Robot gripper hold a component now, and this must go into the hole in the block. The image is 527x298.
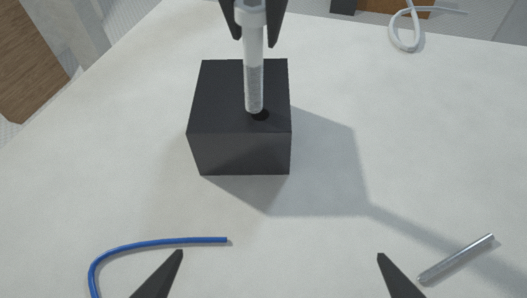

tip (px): x=253, y=107
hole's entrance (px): x=260, y=114
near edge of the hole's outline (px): x=260, y=121
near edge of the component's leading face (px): x=254, y=113
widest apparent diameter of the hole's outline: 19 px
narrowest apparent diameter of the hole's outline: 13 px
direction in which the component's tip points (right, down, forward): [-0.02, 0.60, 0.80]
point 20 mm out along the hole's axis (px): x=258, y=87
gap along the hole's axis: 2.5 mm

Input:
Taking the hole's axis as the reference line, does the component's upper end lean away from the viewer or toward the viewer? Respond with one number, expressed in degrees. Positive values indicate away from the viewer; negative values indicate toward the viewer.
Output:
-1

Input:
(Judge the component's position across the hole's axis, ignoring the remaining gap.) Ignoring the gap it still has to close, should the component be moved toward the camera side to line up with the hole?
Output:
Yes

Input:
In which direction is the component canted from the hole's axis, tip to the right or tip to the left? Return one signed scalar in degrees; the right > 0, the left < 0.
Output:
-3

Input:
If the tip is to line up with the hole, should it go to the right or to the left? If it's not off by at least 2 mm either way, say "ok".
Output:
right
